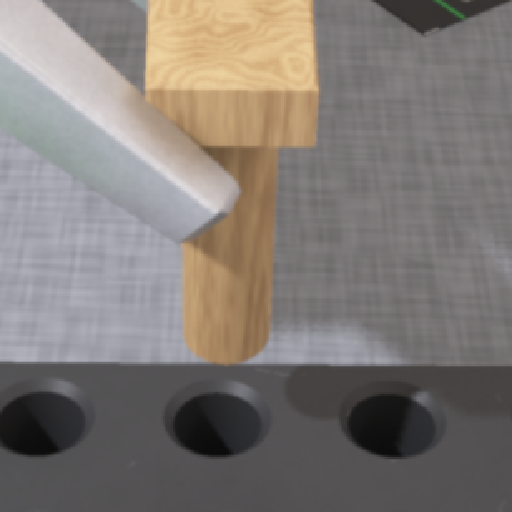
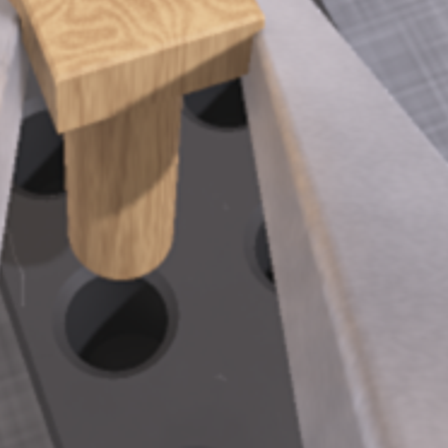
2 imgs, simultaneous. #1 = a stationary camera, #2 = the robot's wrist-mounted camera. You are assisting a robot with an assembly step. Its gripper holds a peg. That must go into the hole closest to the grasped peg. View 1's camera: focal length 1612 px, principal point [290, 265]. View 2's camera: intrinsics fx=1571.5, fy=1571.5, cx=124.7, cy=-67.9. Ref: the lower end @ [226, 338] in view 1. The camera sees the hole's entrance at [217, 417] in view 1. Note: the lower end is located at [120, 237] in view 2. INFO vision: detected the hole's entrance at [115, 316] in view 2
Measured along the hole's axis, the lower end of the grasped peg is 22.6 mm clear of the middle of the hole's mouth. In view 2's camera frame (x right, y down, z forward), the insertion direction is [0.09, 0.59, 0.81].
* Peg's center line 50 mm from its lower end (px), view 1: [230, 112]
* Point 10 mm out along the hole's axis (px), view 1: [218, 377]
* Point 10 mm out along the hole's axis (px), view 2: [108, 289]
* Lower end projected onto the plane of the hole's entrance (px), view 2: [134, 302]
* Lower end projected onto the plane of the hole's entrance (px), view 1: [223, 432]

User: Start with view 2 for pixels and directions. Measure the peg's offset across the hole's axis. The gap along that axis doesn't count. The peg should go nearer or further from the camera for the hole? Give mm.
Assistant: Nearer, 1.5 mm.

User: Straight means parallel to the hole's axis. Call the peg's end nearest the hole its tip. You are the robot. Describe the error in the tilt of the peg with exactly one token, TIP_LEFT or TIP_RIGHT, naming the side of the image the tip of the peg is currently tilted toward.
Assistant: TIP_LEFT

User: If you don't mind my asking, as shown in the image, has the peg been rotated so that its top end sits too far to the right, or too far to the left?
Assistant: Its top end sits 6° too far to the right.
